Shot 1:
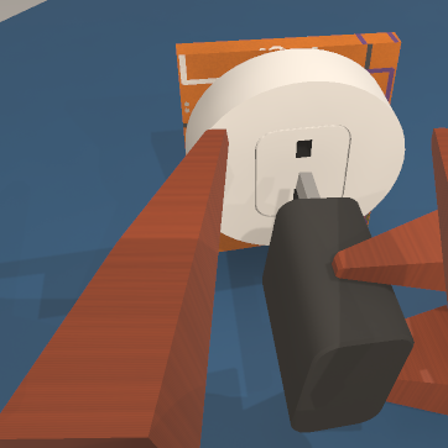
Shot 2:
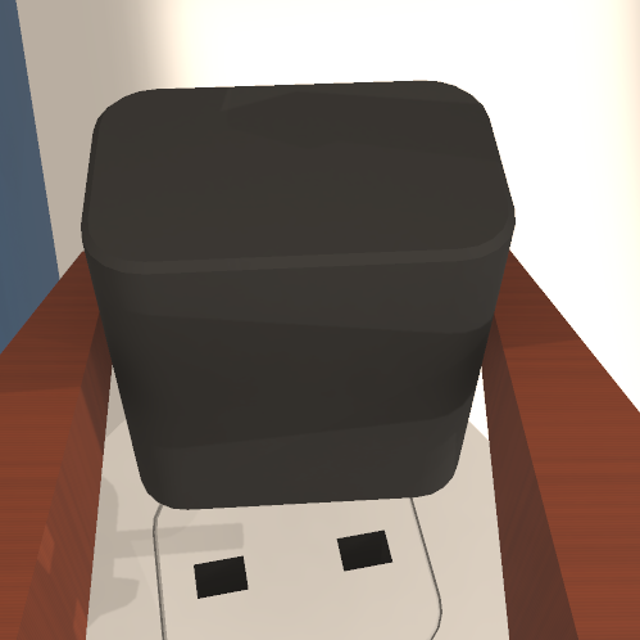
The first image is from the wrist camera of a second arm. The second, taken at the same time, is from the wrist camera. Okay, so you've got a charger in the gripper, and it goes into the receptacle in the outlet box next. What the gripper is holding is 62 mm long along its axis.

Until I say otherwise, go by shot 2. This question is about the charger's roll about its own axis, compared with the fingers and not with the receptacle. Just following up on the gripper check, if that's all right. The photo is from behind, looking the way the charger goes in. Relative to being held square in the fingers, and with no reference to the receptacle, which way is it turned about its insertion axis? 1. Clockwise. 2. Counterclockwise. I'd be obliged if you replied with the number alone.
2
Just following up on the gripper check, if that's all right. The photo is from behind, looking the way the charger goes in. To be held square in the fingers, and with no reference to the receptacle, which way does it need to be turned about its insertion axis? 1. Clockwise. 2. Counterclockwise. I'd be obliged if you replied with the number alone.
1
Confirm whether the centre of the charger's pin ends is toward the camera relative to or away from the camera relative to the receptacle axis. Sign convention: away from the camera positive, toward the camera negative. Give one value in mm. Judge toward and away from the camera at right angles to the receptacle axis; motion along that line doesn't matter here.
5.4
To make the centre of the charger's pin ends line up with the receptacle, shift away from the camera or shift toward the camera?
Toward
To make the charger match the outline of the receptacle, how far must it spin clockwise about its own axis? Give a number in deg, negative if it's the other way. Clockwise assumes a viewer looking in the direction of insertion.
-7
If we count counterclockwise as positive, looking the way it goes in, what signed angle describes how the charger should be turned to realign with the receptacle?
7°
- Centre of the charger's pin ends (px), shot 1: (297, 203)
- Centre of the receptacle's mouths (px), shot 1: (302, 172)
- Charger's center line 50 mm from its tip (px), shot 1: (337, 342)
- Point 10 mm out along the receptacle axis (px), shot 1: (308, 193)
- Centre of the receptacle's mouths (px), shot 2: (293, 563)
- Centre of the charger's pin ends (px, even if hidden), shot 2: (297, 480)
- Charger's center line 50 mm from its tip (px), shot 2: (296, 248)
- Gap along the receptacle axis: 15.6 mm
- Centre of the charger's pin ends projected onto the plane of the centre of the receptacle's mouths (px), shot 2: (297, 529)
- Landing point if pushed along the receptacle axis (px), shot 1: (287, 171)
